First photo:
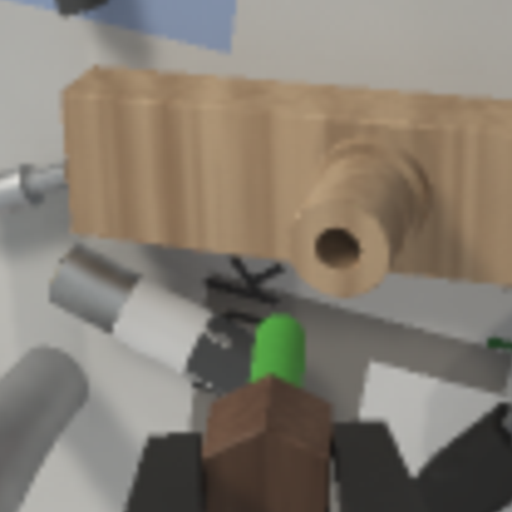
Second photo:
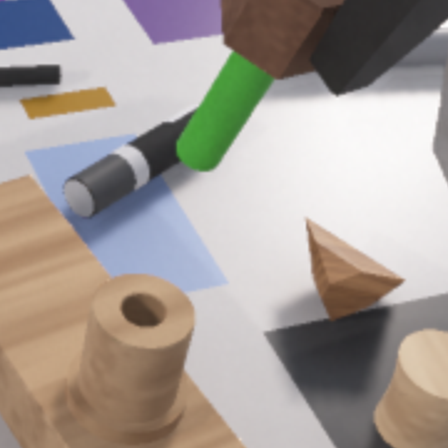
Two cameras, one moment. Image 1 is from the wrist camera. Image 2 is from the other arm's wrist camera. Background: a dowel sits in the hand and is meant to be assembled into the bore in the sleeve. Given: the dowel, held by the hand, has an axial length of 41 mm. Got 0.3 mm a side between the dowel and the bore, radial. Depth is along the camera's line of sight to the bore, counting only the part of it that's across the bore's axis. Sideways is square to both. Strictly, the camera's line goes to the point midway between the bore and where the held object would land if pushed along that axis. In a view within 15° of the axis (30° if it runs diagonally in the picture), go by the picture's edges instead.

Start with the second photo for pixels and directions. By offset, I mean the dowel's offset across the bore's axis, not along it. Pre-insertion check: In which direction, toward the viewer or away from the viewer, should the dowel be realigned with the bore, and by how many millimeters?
Toward the viewer, 1.2 mm
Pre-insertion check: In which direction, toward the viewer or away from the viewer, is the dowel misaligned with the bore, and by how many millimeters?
Away from the viewer, 1.2 mm
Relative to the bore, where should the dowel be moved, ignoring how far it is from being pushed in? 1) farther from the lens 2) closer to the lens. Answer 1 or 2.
2
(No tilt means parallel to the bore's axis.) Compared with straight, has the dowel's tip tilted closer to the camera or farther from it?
Farther from the camera.
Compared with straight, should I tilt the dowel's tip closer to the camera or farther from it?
Closer to the camera.
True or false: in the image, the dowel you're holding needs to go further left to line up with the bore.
True
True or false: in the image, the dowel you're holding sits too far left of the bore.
False
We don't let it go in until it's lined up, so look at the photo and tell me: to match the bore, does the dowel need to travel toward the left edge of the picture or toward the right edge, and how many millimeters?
Toward the left edge, 3.1 mm
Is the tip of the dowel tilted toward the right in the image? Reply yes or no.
no
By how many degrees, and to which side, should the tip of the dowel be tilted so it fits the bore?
13° to the right
